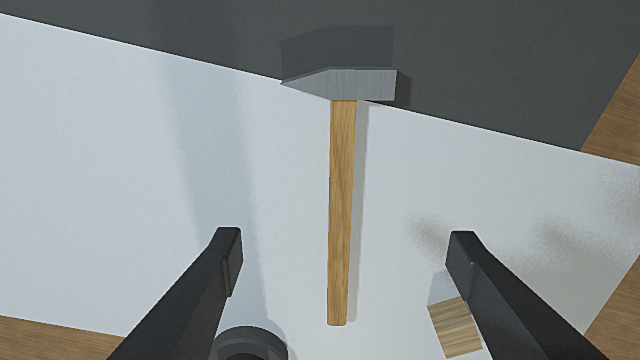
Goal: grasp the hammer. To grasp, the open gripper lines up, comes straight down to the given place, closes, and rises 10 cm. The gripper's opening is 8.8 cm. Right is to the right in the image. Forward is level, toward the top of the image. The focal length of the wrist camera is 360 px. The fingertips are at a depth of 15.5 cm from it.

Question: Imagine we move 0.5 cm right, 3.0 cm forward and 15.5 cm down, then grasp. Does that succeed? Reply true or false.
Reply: true

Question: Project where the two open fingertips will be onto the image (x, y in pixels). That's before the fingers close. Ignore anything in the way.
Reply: (286, 103) and (397, 104)

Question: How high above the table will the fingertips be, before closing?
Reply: 1.3 cm

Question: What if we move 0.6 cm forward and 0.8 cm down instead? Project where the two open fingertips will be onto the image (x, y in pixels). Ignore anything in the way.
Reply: (244, 223) and (443, 226)

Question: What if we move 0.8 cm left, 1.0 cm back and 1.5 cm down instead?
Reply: (234, 245) and (418, 248)

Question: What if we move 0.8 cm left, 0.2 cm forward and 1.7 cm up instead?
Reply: (210, 266) and (440, 270)

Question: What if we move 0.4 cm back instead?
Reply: (243, 252) and (446, 256)

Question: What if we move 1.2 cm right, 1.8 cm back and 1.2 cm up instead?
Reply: (268, 297) and (478, 301)

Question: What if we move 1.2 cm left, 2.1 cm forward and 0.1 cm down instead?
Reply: (208, 199) and (423, 202)

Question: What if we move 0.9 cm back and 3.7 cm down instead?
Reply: (258, 220) and (423, 223)
